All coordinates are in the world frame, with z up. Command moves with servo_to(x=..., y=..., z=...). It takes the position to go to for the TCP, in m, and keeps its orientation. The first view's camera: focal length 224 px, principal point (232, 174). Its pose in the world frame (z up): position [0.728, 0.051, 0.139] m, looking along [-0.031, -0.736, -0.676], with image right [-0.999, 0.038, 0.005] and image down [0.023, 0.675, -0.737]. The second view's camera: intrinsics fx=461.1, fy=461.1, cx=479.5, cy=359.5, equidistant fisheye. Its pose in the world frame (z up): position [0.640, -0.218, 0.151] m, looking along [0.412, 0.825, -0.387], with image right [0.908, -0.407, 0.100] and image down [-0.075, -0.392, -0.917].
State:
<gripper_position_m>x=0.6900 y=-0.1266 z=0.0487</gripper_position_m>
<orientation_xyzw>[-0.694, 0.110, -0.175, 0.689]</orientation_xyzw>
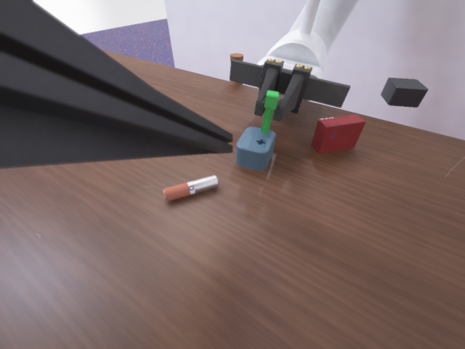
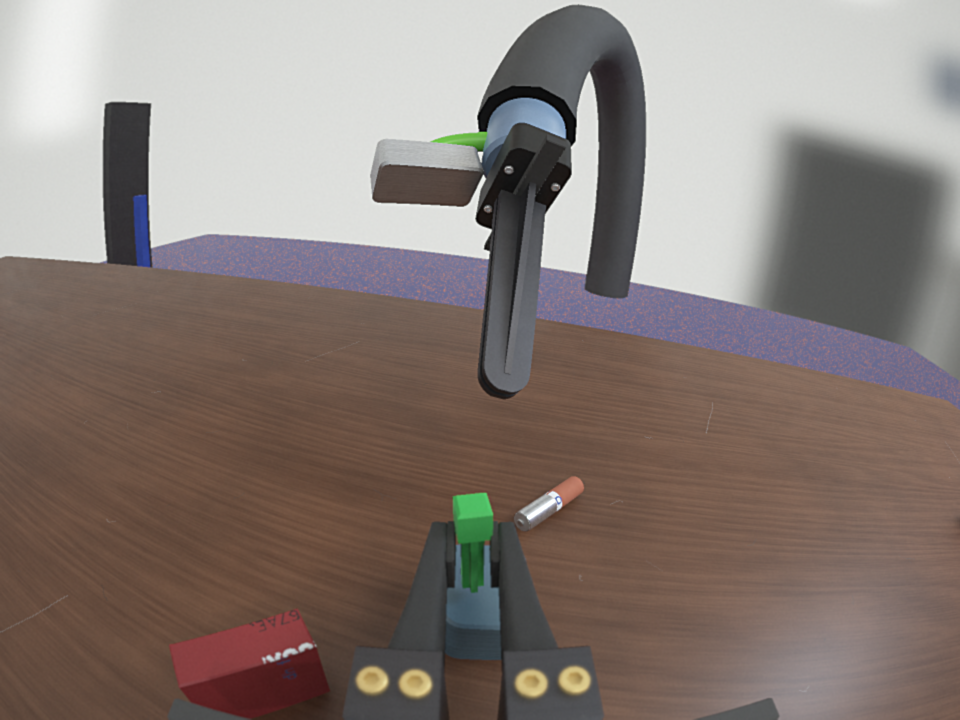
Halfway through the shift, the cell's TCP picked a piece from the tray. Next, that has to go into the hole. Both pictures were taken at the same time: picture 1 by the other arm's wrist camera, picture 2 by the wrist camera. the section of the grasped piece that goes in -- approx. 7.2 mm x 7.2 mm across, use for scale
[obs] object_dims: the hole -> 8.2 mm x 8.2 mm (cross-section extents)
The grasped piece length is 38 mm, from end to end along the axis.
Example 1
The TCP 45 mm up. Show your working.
Now at x=0.6900 y=-0.1266 z=0.0487
Move by x=0.0000 y=0.0000 z=0.0450
x: 0.6900 + 0.0000 = 0.6900
y: -0.1266 + 0.0000 = -0.1266
z: 0.0487 + 0.0450 = 0.0937
Final answer: servo_to(x=0.6900, y=-0.1266, z=0.0937)
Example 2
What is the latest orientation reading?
[-0.694, 0.110, -0.175, 0.689]
